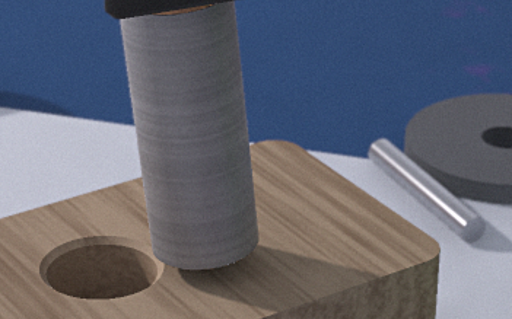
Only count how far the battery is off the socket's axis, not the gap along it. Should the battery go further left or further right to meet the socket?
left
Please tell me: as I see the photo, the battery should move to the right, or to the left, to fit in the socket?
To the left
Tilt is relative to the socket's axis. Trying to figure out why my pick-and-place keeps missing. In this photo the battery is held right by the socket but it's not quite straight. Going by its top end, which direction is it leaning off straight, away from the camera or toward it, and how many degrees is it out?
Away from the camera, 2°
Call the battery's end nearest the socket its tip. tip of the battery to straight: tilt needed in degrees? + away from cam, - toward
+2°
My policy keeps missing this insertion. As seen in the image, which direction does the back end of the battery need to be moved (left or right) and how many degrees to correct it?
Right, 5 degrees
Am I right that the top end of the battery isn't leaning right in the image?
Yes
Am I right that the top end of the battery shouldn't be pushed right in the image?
No
